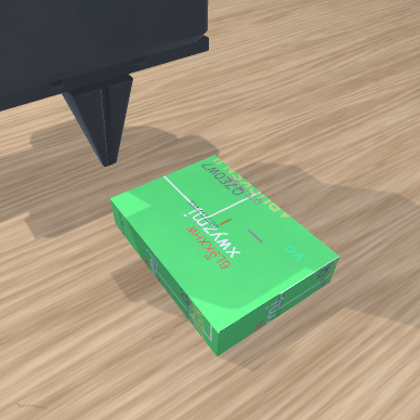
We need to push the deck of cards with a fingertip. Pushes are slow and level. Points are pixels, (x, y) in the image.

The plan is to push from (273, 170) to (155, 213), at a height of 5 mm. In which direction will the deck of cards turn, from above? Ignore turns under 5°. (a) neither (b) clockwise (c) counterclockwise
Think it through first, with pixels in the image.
In the image, it goes mostly left.
The center of mass is at (215, 238). Projected to the push's height, it's at (215, 243).
The push's line passes above the center of mass.
Pushing left, above the center of mass, turns it counterclockwise.
Answer: c
